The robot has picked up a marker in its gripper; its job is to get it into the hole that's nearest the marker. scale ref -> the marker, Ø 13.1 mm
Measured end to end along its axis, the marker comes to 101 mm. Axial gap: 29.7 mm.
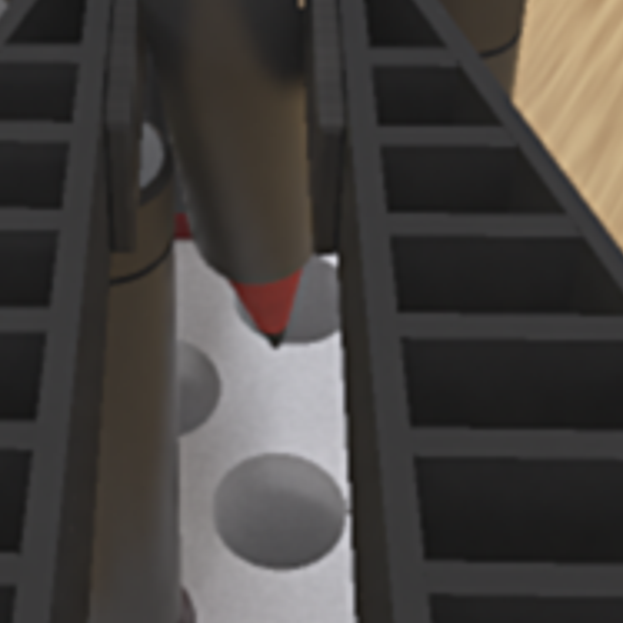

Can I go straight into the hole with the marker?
Not yet. Swing the marker's upper end 4° right and 16° away from the camera, pivoting on its bottom. Then push it straight in.
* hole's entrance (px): [279, 510]
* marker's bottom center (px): [275, 343]
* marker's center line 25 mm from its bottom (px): [259, 241]
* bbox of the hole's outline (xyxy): [211, 452, 346, 571]
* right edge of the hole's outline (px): [347, 514]
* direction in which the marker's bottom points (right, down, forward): [0.11, 0.60, 0.79]
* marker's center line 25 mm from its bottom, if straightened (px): [280, 187]
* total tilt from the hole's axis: 16°
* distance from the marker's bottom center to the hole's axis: 1.6 mm
